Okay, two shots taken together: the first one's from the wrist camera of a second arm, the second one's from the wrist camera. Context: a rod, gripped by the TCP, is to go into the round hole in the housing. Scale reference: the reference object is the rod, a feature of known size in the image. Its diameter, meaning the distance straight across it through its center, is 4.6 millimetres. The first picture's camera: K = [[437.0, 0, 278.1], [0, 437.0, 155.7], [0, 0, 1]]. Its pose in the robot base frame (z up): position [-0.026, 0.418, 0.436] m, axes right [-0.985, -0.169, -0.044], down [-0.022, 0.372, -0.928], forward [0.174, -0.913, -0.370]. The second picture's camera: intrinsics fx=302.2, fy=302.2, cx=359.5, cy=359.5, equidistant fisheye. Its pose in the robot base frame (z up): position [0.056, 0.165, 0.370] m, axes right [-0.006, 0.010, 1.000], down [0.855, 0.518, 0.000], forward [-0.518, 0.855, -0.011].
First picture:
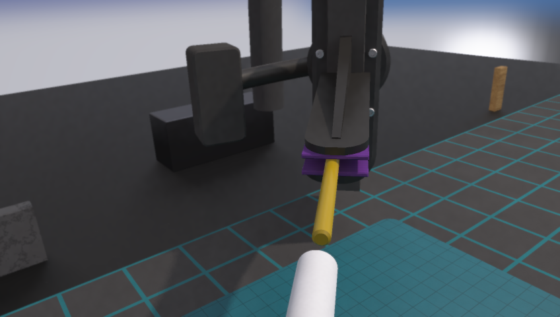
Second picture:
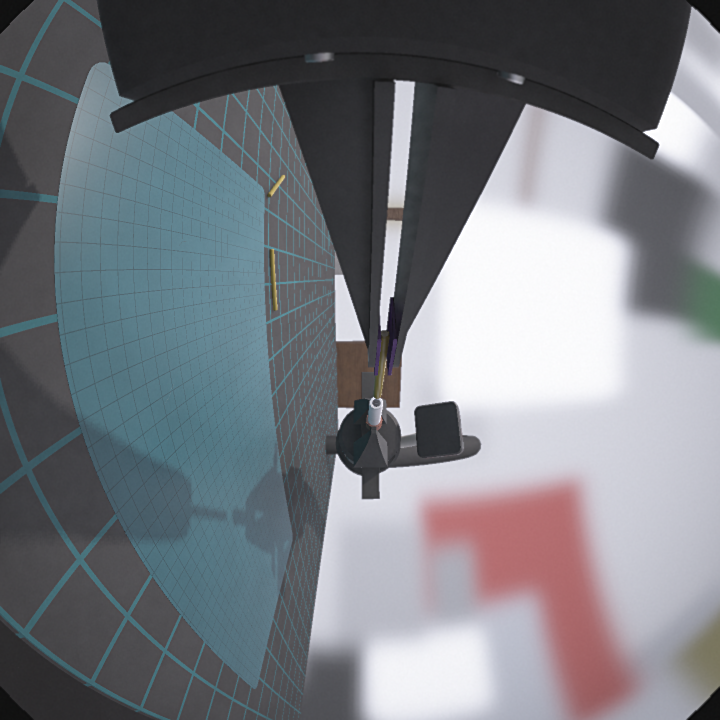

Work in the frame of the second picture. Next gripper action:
It's lined up and straight, so guide it straight in.
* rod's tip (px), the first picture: (321, 239)
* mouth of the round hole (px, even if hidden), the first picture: (317, 266)
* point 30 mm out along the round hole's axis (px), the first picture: (326, 200)
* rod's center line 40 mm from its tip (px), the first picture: (331, 170)
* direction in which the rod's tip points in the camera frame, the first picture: [-0.17, 0.38, -0.91]
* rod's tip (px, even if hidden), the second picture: (377, 395)
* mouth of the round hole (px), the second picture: (376, 402)
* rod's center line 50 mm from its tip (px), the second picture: (382, 349)
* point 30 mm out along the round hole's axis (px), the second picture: (378, 380)
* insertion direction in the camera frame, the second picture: [0.00, 0.52, 0.86]
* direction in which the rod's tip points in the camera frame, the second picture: [0.00, 0.52, 0.86]
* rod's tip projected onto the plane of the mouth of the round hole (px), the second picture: (376, 402)
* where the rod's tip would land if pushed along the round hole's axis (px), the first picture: (317, 266)
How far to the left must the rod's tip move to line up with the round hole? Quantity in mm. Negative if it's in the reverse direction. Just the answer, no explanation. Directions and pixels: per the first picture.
0.0
